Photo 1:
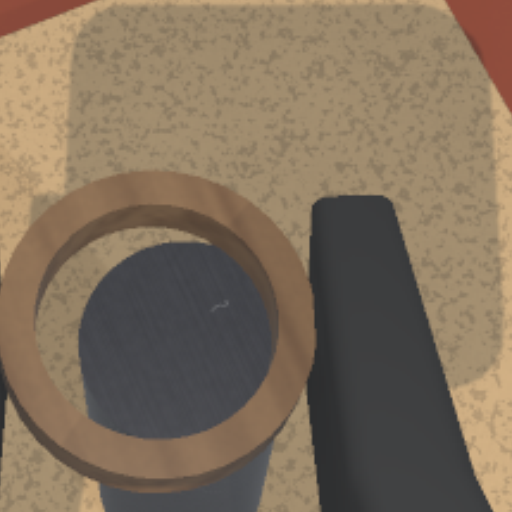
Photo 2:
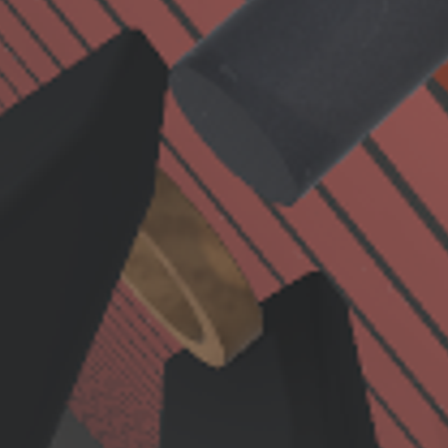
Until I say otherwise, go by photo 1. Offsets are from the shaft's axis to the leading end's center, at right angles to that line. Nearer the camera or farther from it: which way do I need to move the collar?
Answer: Farther from it.
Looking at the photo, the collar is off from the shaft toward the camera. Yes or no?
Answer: Yes
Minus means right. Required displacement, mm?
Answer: -2.8 mm
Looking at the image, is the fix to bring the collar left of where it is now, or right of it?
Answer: The fix is to bring it right.
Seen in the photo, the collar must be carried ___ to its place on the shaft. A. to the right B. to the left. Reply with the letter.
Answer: A
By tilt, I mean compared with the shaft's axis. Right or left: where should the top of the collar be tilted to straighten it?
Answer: left
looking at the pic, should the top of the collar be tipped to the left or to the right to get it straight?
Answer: left
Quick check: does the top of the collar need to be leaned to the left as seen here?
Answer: Yes.
